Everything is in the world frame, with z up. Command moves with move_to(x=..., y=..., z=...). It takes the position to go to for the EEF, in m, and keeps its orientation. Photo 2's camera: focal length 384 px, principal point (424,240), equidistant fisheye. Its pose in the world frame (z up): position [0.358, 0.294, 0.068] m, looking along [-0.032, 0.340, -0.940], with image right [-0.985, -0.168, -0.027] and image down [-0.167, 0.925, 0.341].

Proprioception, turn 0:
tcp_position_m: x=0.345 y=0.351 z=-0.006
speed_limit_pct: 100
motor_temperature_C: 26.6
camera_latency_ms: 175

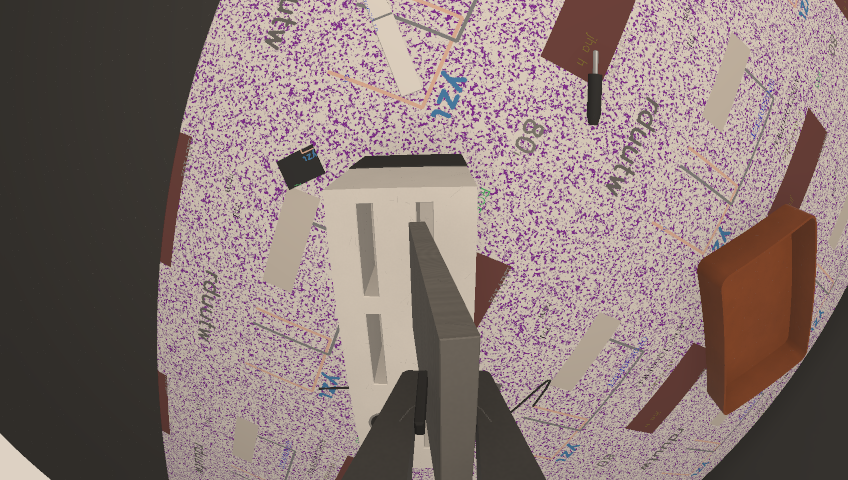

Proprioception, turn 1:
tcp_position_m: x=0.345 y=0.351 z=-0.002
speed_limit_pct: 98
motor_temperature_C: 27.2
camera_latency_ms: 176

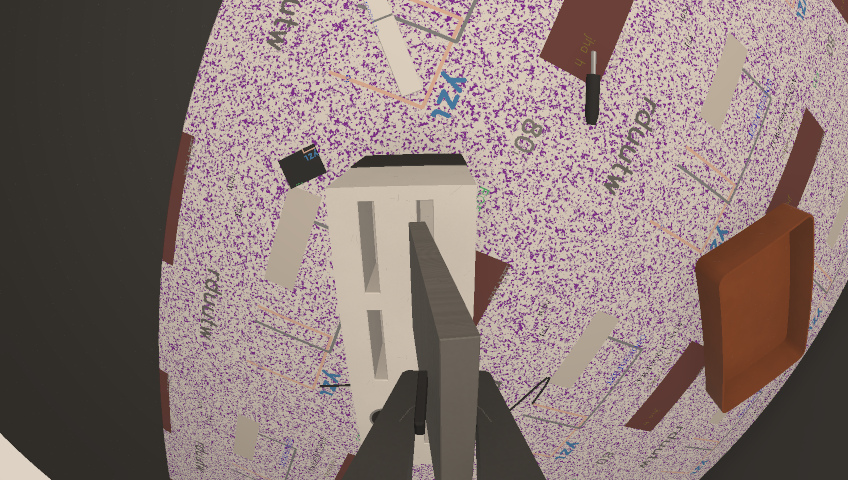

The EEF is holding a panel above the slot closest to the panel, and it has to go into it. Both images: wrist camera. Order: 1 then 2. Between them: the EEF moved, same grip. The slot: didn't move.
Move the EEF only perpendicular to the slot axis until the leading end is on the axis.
move_to(x=0.343, y=0.348, z=-0.002)
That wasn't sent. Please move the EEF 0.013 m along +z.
move_to(x=0.345, y=0.351, z=0.011)
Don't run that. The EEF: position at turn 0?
x=0.345 y=0.351 z=-0.006
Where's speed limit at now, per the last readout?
98%
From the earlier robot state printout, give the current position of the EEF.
x=0.345 y=0.351 z=-0.002
